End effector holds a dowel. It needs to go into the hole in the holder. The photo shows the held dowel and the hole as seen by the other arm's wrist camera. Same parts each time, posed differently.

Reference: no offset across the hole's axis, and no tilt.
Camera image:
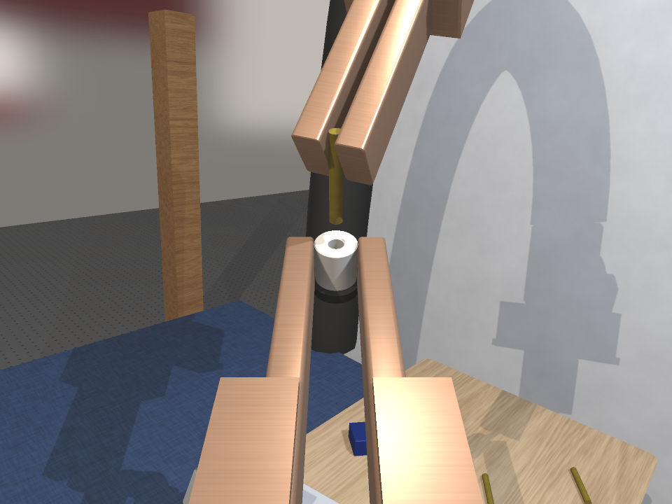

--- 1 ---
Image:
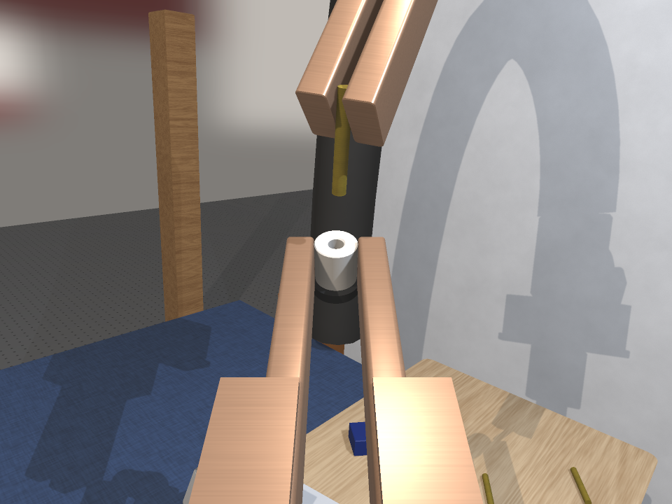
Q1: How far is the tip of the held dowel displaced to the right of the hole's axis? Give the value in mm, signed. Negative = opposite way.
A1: 1.1
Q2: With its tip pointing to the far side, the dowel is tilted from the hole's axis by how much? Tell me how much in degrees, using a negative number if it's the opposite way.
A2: -6.9

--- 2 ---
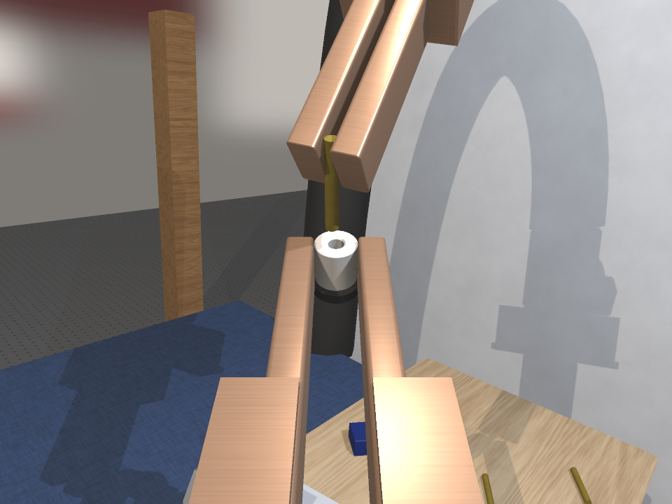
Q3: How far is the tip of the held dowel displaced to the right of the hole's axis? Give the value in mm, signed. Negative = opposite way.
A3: -1.5
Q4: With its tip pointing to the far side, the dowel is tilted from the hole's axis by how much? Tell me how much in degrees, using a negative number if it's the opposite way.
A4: 0.0

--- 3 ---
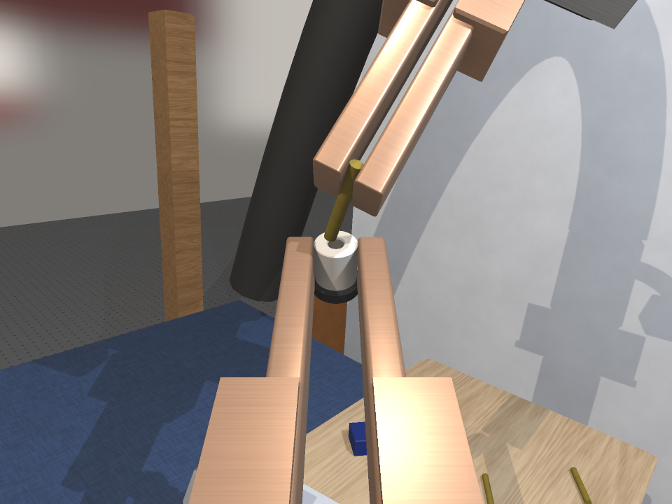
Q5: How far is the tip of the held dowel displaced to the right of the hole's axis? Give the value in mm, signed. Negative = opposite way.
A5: -2.3
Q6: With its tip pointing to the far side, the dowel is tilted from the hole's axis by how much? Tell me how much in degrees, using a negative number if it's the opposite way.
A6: 8.7

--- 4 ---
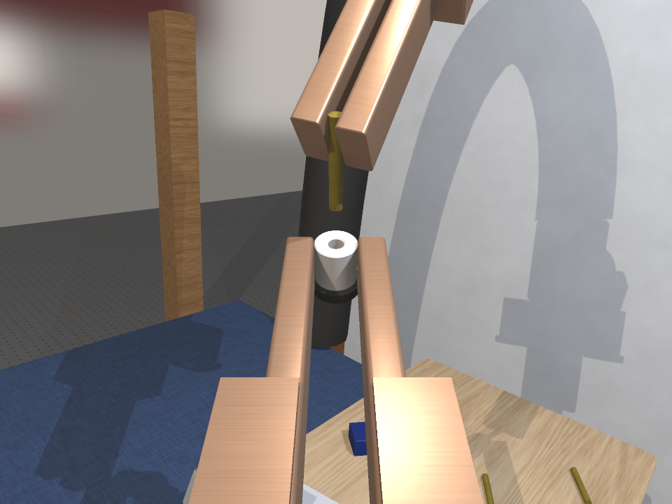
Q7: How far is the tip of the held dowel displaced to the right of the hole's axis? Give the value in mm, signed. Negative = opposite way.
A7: 0.0
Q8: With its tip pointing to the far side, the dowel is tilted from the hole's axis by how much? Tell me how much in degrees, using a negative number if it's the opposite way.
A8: 0.3

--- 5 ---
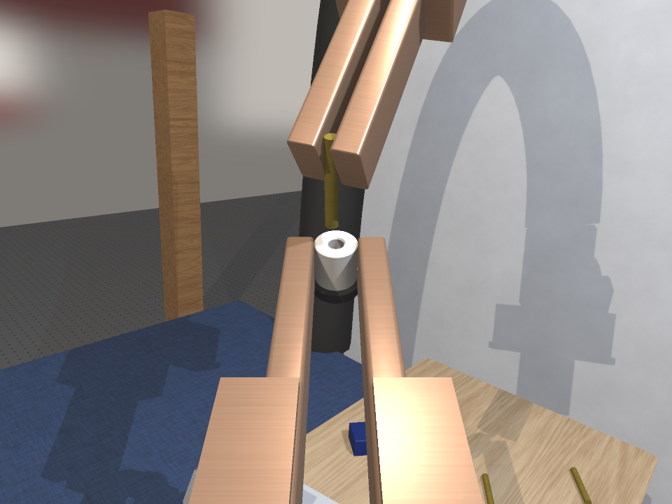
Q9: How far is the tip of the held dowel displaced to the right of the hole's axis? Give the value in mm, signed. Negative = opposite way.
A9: -1.6
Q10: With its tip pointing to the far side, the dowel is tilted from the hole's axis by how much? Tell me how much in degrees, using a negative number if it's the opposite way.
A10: 0.0

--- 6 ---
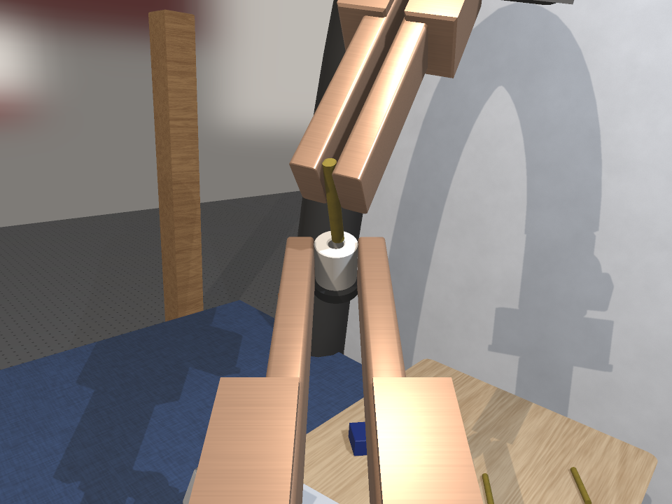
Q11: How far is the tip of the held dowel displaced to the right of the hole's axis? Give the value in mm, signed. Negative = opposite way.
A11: 0.8
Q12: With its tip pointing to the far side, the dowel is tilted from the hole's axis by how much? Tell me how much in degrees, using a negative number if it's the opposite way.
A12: 6.2

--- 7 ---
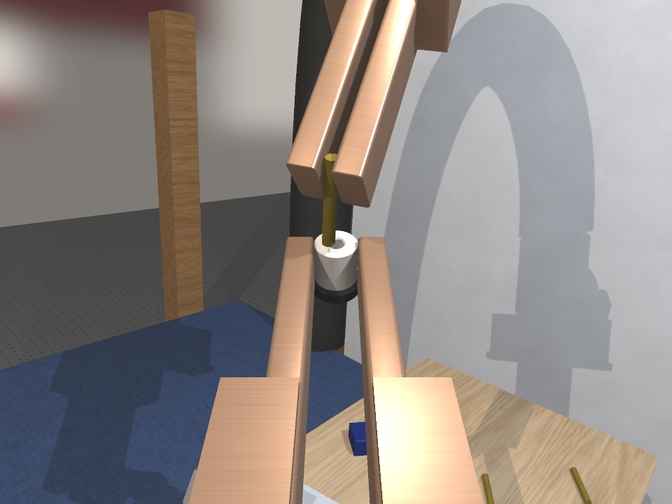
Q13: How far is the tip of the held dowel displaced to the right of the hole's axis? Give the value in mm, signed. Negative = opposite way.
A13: -2.9
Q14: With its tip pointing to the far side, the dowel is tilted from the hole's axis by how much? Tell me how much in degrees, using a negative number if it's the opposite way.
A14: 1.2
